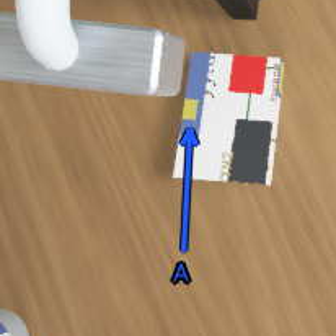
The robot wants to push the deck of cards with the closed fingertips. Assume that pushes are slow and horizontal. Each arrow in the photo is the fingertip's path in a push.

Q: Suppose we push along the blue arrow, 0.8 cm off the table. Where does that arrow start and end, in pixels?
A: From (183, 249) to (190, 130)

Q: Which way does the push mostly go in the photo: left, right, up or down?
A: up

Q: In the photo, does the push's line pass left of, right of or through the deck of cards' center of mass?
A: Left of it

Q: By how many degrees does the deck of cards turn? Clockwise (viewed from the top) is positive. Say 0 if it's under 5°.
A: 25
